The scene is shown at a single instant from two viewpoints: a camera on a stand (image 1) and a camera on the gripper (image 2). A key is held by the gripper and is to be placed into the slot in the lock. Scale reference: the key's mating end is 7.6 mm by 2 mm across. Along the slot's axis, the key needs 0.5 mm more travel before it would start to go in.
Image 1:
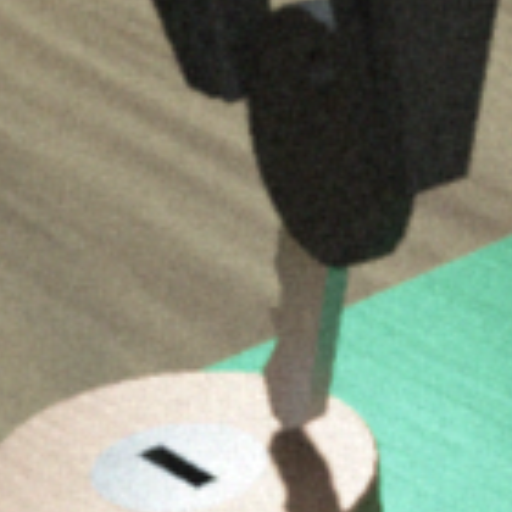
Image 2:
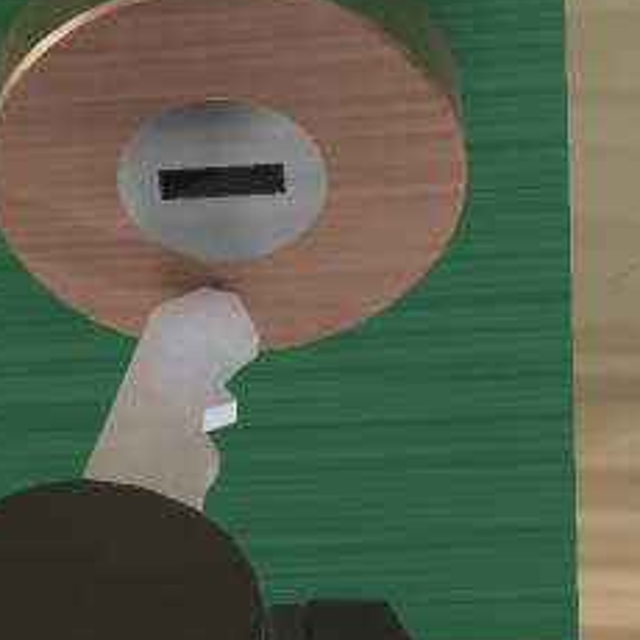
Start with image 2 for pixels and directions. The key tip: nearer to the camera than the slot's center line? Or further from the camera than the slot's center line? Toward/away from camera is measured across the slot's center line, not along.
further
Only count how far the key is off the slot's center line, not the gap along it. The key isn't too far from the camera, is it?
Yes, it is.
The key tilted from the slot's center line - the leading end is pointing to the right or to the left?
right
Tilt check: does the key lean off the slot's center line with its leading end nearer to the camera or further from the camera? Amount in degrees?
3.2° nearer
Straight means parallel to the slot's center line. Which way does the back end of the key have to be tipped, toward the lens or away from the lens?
Toward the lens
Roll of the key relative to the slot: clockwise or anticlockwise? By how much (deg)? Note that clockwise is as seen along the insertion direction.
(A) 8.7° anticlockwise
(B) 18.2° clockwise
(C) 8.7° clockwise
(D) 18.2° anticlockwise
C
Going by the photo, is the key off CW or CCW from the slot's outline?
It's off 8.7° CW.
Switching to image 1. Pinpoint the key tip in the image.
(288, 420)
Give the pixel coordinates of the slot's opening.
(178, 467)
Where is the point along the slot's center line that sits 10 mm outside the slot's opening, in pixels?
(168, 354)
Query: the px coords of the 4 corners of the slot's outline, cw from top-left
(134, 455), (160, 443), (223, 479), (196, 491)
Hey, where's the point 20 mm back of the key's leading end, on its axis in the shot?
(317, 219)
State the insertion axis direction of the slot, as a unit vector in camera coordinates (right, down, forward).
[0.02, 0.92, 0.39]
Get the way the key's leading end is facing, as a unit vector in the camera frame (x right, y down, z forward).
[-0.18, 0.83, 0.53]
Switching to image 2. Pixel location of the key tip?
(220, 301)
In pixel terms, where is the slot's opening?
(221, 181)
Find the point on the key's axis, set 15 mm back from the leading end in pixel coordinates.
(155, 466)
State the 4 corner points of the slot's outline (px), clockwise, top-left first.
(157, 169), (283, 162), (286, 192), (161, 199)
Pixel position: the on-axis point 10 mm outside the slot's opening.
(218, 285)
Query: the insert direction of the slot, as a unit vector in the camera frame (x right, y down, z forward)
[0.09, -0.59, 0.80]
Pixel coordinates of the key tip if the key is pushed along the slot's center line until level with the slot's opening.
(220, 296)
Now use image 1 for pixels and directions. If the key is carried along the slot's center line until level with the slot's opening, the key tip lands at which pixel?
(288, 425)
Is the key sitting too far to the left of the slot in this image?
No
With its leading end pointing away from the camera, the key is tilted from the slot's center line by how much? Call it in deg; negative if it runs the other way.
11.3
